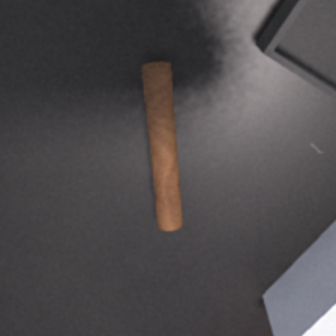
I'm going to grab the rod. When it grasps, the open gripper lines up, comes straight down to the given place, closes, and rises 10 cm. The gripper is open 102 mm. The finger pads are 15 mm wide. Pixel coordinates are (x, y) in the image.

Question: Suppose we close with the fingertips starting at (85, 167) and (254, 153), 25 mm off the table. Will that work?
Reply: No
